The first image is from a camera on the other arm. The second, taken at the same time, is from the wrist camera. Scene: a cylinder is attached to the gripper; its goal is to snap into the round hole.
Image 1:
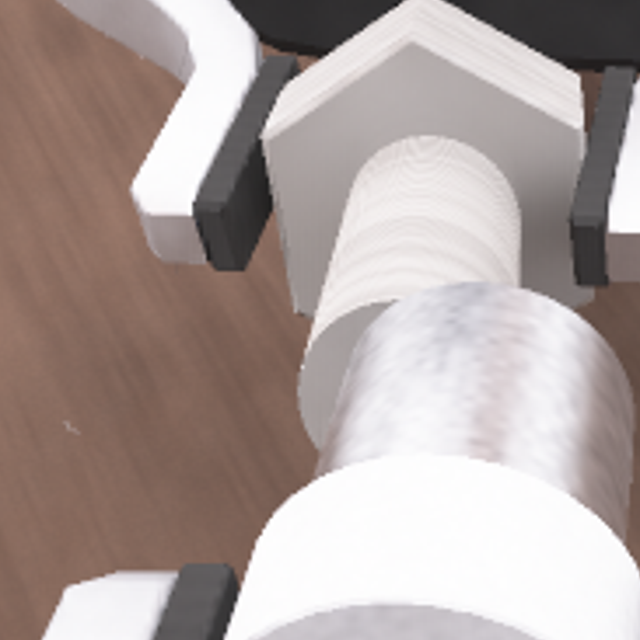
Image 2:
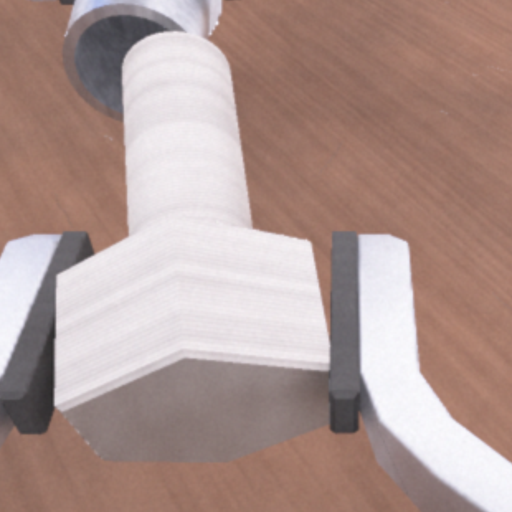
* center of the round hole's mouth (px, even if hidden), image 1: (491,411)
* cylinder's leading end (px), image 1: (408,403)
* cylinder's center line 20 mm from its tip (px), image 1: (427,273)
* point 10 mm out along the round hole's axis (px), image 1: (508,317)
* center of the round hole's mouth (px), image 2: (135,69)
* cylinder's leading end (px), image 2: (177,75)
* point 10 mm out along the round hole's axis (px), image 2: (126,123)
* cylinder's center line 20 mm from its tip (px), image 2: (189,211)
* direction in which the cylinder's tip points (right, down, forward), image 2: [-0.18, -0.86, 0.47]
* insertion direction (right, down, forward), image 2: [-0.08, -0.79, 0.60]
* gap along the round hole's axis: 1 mm
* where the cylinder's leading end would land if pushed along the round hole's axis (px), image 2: (177,69)
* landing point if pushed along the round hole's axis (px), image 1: (405,415)

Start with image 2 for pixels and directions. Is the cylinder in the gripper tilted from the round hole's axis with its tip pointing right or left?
left

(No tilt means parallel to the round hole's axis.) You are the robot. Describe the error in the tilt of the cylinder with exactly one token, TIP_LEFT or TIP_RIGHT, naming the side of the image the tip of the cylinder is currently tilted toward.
TIP_LEFT

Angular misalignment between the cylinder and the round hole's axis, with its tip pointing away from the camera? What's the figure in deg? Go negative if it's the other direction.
-6

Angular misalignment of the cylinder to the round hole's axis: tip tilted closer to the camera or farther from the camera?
closer

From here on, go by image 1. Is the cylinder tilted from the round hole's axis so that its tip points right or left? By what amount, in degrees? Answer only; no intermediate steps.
3° right

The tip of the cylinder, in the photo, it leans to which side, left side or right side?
right
